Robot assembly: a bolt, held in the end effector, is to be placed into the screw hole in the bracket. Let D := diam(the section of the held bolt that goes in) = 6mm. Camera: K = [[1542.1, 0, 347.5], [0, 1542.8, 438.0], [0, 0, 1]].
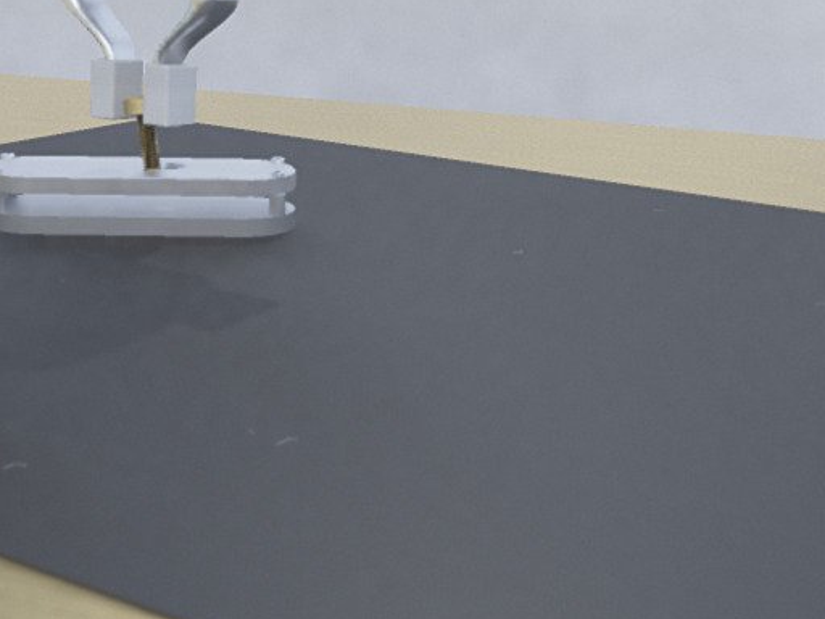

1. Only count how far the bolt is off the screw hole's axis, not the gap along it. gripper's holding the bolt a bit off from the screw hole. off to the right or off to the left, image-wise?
to the left
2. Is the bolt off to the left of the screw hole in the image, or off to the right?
It's off to the left.
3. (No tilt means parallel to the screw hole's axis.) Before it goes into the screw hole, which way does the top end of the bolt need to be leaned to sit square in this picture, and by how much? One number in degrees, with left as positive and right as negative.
-7.4°
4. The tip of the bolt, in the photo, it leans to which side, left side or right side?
right
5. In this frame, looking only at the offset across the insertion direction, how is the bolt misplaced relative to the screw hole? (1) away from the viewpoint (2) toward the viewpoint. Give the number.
2
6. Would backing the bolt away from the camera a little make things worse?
No
